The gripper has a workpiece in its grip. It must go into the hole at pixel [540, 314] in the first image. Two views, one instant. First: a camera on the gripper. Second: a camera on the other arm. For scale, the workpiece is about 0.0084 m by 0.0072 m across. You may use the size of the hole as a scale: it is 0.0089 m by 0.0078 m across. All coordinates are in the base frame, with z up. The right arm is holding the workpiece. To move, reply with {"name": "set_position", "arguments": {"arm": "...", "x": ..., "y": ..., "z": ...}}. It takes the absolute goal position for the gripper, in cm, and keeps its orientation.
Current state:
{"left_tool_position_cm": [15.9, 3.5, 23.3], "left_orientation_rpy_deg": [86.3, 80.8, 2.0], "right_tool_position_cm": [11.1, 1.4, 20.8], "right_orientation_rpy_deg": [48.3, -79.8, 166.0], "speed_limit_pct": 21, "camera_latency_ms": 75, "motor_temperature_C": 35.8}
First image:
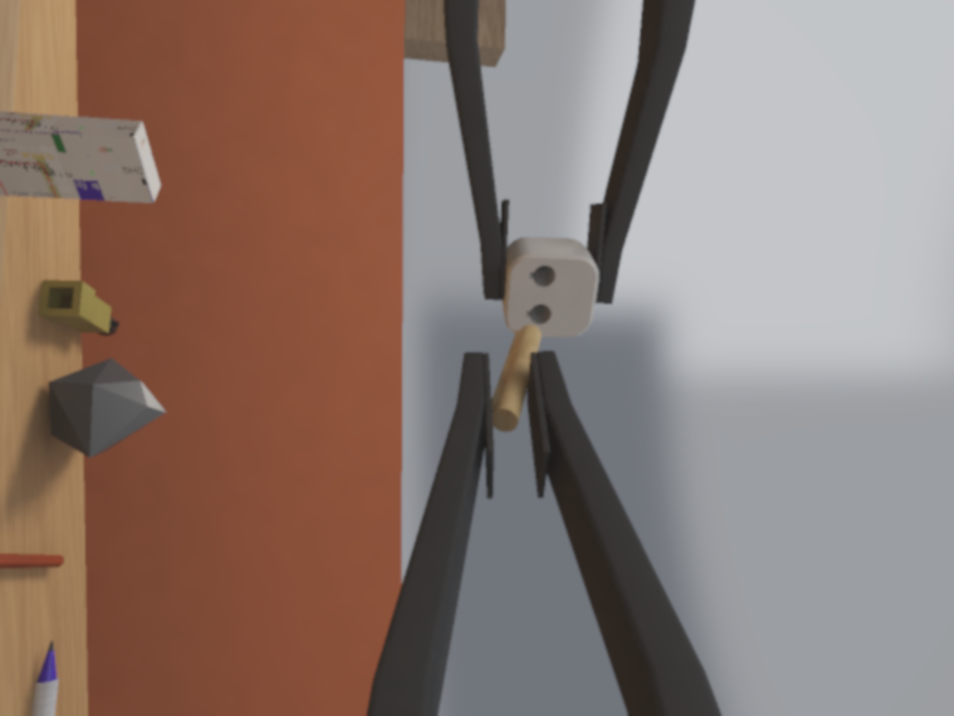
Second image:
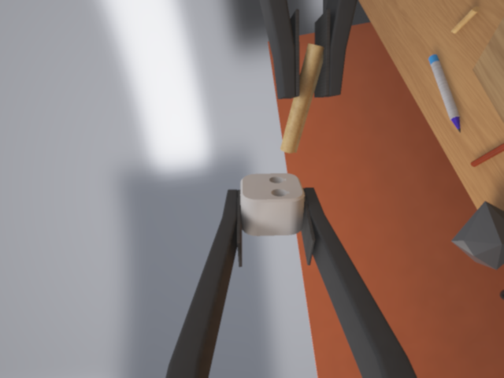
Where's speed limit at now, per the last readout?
21%
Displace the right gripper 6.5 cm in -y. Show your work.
Now at [11.1, 1.4, 20.8]
Move by [0.0, -6.5, 0.0]
x: 11.1 + 0.0 = 11.1
y: 1.4 - 6.5 = -5.1
z: 20.8 + 0.0 = 20.8
=> {"name": "set_position", "arguments": {"arm": "right", "x": 11.1, "y": -5.1, "z": 20.8}}
